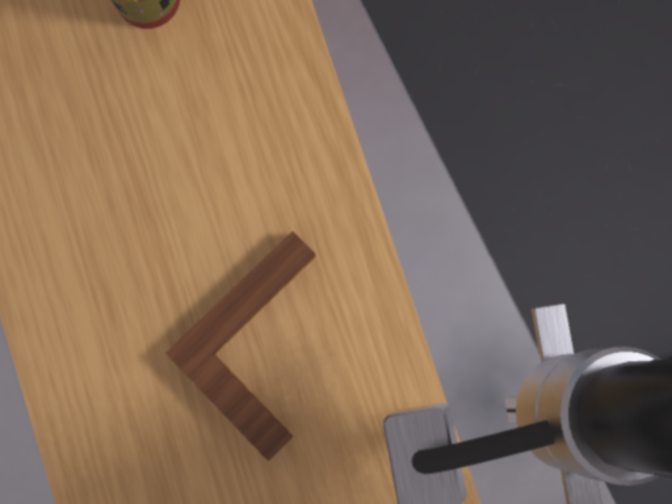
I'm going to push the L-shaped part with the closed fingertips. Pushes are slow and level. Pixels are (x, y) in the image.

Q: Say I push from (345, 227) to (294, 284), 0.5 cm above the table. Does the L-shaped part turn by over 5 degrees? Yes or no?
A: No
